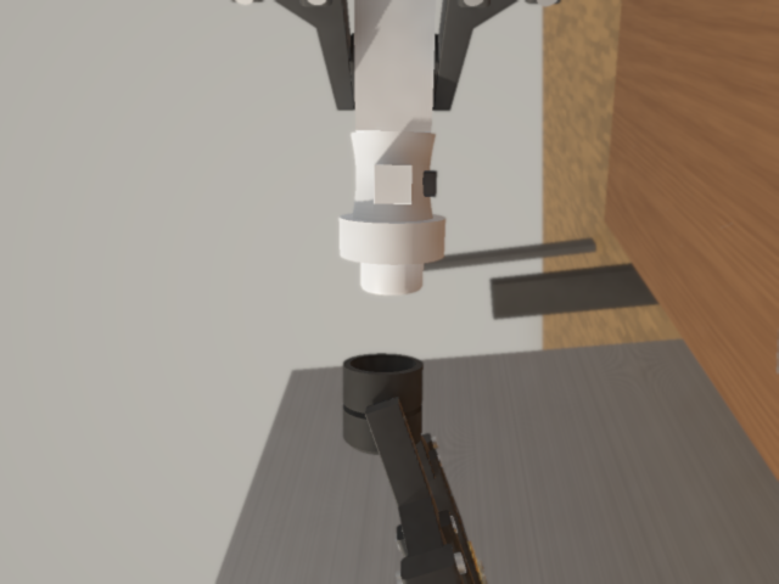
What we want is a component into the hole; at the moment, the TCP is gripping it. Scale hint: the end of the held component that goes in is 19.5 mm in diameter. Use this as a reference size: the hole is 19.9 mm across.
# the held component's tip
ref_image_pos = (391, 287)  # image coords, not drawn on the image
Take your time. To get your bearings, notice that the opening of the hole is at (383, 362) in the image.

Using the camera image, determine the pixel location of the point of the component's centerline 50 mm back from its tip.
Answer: (393, 117)
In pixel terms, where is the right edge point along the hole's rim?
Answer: (415, 363)
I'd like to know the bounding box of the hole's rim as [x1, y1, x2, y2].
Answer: [349, 354, 415, 372]
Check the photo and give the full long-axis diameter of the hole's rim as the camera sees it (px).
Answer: 66 px
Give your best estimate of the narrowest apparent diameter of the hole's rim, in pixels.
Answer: 18 px
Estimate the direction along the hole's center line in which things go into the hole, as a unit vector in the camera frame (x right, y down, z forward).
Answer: [-0.01, 0.99, 0.13]
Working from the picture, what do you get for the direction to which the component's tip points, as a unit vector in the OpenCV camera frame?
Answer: [-0.01, 0.96, 0.28]
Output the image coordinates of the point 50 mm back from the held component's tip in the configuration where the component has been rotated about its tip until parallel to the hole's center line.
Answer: (393, 121)
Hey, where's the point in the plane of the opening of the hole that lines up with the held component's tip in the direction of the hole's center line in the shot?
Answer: (391, 355)
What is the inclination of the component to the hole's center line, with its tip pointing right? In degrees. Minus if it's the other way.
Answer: 0
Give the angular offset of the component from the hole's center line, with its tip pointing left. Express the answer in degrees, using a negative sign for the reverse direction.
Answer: 0
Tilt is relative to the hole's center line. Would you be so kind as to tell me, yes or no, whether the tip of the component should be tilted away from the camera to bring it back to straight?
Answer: No
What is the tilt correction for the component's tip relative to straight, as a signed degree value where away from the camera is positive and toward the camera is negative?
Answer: -9°
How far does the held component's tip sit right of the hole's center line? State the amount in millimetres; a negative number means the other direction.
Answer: 2
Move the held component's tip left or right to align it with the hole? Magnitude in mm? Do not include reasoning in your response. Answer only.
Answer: left, 2 mm
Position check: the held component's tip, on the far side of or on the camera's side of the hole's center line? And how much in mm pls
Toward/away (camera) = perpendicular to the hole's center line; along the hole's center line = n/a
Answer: far side, 9 mm
